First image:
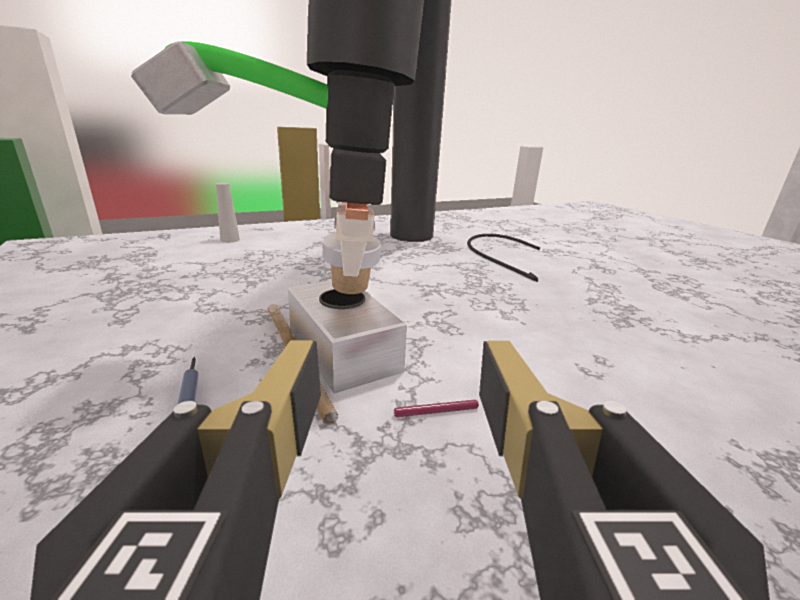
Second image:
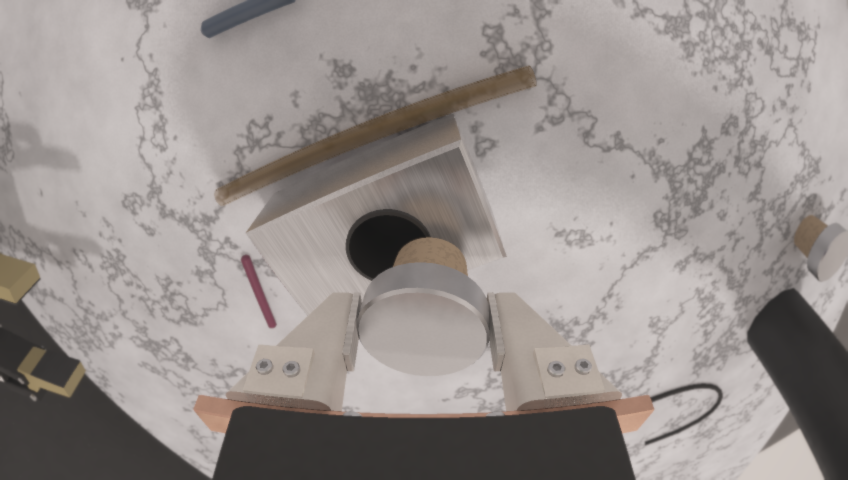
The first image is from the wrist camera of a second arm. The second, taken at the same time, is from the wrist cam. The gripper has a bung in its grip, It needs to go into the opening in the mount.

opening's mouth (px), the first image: (342, 297)
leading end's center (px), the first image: (350, 285)
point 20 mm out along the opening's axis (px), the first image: (341, 271)
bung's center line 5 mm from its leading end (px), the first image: (350, 279)
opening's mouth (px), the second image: (388, 250)
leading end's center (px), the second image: (431, 266)
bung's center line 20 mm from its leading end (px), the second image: (426, 302)
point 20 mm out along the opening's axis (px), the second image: (384, 282)
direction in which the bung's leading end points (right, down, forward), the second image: [0.09, -0.57, 0.82]
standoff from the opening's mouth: 0.0026 m
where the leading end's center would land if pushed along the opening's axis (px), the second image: (431, 262)
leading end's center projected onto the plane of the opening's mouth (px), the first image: (350, 288)
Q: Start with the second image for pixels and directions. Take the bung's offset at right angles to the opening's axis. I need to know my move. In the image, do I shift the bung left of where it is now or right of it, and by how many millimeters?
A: Left of it, 16.8 mm
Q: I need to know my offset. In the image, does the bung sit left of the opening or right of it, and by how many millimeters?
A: Right of it, 16.8 mm
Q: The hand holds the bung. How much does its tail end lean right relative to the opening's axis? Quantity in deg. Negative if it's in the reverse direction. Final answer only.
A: -5
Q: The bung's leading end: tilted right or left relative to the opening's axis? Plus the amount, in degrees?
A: 5° right
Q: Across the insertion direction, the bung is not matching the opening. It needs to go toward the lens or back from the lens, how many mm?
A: Toward the lens, 5.0 mm.
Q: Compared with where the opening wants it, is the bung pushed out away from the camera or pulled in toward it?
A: Pushed out
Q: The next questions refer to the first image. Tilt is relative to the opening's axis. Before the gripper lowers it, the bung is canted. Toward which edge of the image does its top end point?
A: Right
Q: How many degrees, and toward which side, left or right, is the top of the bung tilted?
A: 3 degrees, right
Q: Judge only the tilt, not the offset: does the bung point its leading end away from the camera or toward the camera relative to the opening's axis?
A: away
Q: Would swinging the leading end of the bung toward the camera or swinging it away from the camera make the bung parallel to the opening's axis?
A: toward
